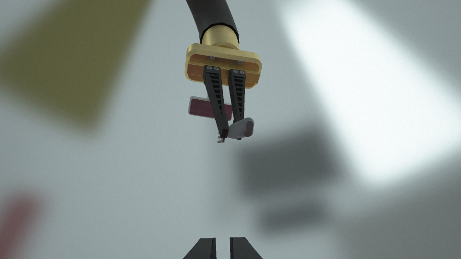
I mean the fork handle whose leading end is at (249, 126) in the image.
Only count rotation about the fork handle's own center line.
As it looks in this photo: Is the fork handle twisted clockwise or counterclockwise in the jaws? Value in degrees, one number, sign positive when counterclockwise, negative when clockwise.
-1
